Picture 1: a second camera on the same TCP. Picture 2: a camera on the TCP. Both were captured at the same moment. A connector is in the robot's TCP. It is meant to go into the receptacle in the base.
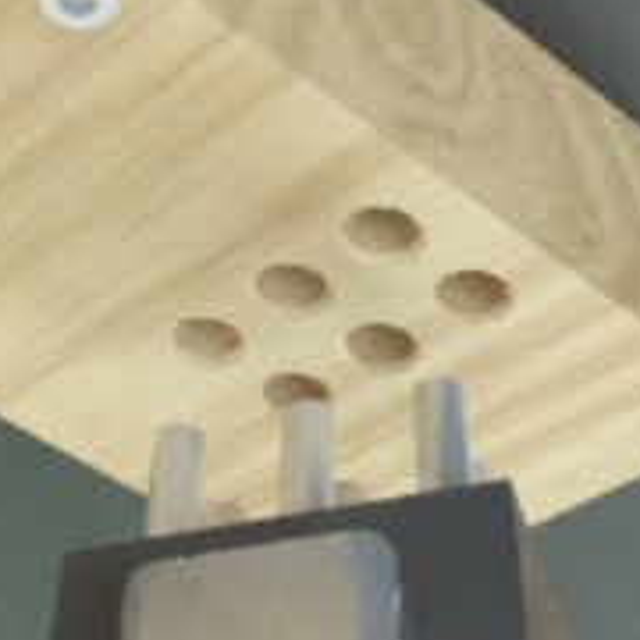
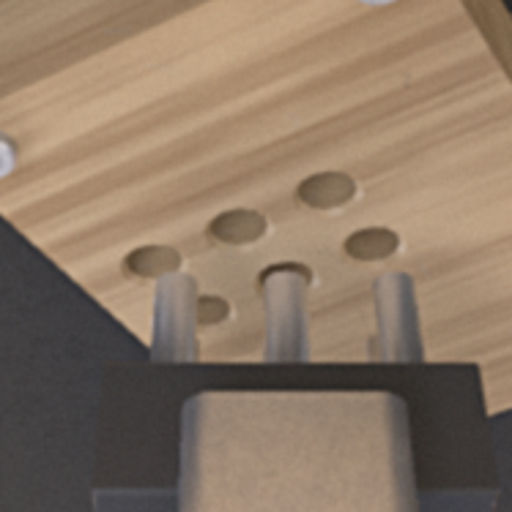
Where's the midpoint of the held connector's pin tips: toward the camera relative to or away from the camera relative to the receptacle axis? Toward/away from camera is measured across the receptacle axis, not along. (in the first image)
Away
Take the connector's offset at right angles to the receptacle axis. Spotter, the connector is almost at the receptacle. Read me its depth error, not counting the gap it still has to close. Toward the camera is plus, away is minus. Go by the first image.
-4 mm
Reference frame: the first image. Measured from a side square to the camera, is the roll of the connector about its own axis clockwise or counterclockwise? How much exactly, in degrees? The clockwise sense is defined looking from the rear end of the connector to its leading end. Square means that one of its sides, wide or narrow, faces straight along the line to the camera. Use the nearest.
Counterclockwise, 16°
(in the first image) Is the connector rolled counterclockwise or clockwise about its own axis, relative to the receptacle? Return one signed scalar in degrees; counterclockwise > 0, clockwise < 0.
-30
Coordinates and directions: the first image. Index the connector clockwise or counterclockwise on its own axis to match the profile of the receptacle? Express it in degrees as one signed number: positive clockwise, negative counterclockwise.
-30
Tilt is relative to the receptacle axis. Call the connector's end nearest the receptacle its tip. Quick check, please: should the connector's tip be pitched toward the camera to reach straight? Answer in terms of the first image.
Yes
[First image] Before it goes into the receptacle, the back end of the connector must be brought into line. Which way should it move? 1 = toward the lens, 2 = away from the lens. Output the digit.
2
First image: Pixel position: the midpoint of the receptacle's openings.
x=335, y=321
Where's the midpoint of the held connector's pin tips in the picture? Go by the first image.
x=326, y=456
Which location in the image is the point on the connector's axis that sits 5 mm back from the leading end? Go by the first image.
x=326, y=507
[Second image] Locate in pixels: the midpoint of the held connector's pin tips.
x=284, y=314
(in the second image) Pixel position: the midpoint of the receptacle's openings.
x=263, y=257
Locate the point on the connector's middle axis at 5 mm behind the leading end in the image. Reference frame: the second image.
x=285, y=354
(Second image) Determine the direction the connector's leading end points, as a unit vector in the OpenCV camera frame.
[0.00, -0.65, 0.76]
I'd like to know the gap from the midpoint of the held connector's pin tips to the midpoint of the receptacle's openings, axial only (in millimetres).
11 mm
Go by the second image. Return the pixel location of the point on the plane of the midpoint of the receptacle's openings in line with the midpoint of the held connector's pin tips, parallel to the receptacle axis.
x=276, y=235
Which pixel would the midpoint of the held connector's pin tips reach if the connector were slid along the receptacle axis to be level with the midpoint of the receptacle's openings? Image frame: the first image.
x=332, y=349
